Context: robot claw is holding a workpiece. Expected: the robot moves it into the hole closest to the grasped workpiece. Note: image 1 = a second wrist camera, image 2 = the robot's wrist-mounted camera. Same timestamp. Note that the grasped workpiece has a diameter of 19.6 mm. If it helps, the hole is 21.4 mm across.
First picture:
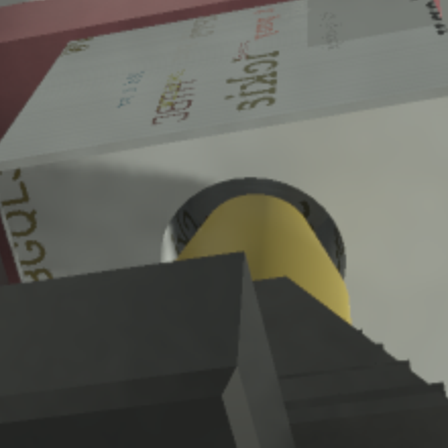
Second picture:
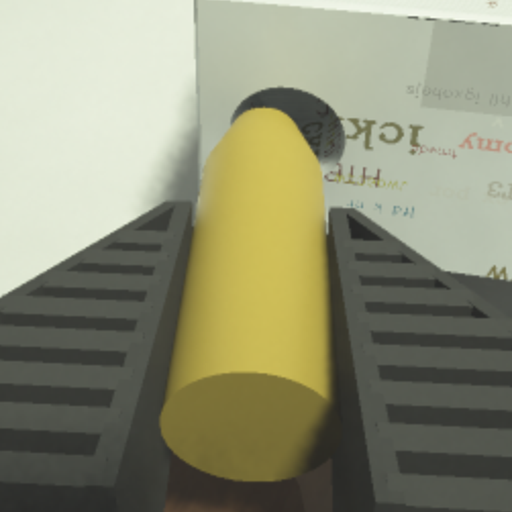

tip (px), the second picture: [264, 135]
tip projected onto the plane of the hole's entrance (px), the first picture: [257, 230]
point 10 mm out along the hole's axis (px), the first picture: [248, 309]
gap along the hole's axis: 2.1 mm
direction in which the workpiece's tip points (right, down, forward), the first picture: [0.05, -0.47, 0.88]
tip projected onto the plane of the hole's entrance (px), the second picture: [266, 129]
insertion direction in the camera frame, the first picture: [0.06, -0.34, 0.94]
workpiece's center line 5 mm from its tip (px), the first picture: [255, 267]
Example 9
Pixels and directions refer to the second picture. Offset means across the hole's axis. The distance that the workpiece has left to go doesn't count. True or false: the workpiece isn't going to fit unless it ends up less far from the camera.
False
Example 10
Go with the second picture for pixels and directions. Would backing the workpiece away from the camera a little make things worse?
No
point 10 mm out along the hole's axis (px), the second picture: [278, 171]
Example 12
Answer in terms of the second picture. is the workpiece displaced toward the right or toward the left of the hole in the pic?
toward the left
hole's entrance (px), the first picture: [253, 261]
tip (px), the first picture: [256, 239]
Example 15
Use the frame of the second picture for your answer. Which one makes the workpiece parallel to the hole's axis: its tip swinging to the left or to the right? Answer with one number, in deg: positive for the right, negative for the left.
8
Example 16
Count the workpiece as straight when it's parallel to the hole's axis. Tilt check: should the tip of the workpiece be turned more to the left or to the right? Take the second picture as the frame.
right
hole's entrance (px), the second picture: [286, 137]
